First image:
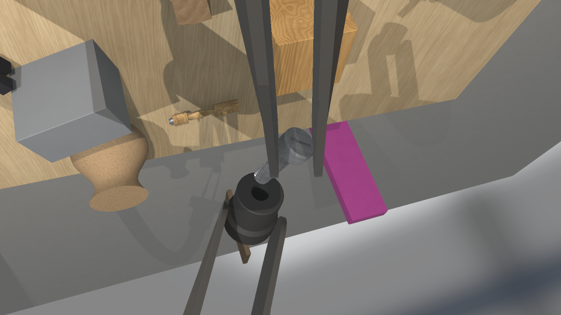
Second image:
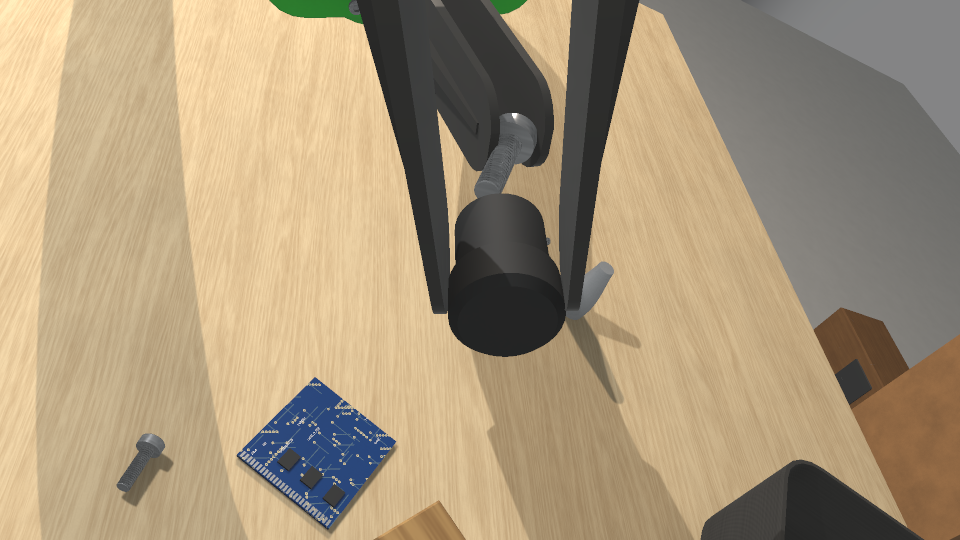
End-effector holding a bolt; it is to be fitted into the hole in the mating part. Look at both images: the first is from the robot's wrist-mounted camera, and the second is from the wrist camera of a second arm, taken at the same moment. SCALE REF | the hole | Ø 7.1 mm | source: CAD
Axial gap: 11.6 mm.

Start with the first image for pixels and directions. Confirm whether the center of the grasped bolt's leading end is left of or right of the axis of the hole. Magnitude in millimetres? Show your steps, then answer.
Leading end at (261, 176), hole at (260, 192)
Gap along the axis ≈ 11.6 mm
Pushed straight in, it lands at (254, 192)
Its miss has a component of 5.2 px left
Scale that way ≈ 2.67 px/mm
Offset = 5.2 / 2.67 = 1.9 mm
=> left, 1.9 mm
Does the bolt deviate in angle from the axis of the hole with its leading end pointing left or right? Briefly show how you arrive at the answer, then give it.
Leading end at (261, 176)
20 mm back along its center line: (291, 150)
If it were straight, that would be at (273, 145)
The difference has a component of 18.8 px right
At about 3.13 px/mm, that's 18.8 / 3.13 = 6.0 mm
Its back end leans asin(6.0 / 20) = 17° that way, so its leading end points left
=> left
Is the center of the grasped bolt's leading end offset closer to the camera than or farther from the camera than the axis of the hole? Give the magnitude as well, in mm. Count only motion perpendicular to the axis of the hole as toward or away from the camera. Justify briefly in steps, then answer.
The first image: leading end at (261, 176), hole at (260, 192)
The second image: leading end at (486, 192), hole at (499, 228)
Let g be the gap along the axis, d the offset away from the first image's camera, and s the offset to the right in the first image
s ≈ -1.9 mm
In the first image it looks 5.1 mm out along the axis: 0.51 g + 0.86 d + 0.01 s = 5.1
In the second image it looks 7.9 mm out along the axis: 0.63 g - 0.77 d + 0.07 s = 7.9
Solving: g = 11.6 mm, d = -0.9 mm
=> closer, 0.9 mm
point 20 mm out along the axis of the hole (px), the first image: (272, 164)
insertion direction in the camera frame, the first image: [-0.23, 0.54, 0.81]
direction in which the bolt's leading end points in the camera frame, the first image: [-0.52, 0.46, 0.72]
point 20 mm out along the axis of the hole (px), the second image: (494, 172)
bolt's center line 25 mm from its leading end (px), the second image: (514, 134)
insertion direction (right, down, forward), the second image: [0.04, 0.67, -0.74]
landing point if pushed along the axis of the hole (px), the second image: (489, 226)
